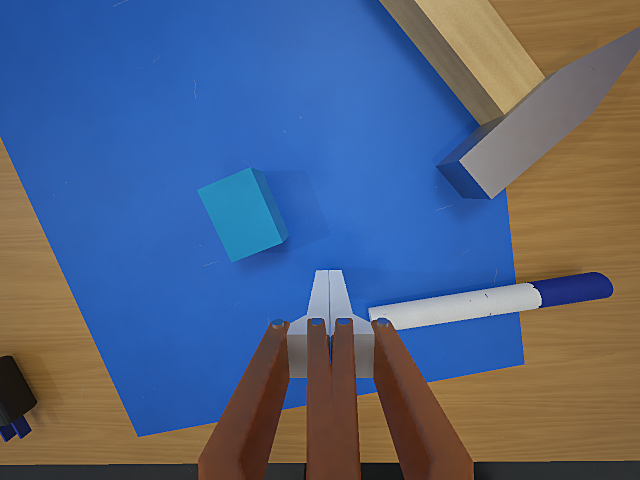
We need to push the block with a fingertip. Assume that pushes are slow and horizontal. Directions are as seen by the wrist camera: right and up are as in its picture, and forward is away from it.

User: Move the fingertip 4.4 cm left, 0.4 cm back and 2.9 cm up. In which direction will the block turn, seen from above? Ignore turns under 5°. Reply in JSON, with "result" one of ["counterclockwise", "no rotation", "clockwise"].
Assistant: {"result": "clockwise"}
